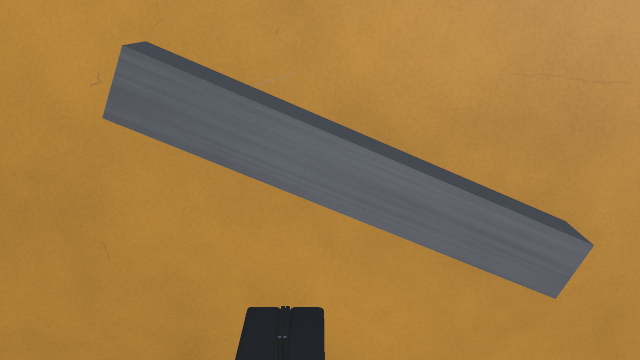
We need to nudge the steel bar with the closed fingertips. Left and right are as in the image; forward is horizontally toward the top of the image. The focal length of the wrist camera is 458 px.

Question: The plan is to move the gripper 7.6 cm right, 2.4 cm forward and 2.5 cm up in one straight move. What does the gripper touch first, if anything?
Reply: Nothing
